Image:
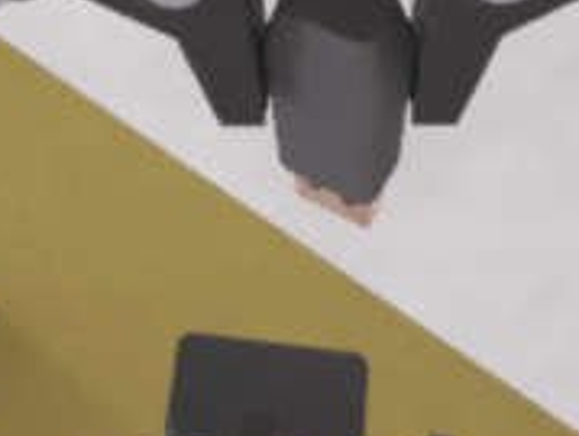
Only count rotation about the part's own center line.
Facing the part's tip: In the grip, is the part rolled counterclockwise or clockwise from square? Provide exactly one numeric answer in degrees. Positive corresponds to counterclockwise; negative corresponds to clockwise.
29

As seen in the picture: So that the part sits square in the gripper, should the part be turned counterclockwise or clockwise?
Counterclockwise

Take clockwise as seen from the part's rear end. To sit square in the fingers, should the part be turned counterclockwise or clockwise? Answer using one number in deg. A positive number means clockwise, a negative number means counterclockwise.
-29
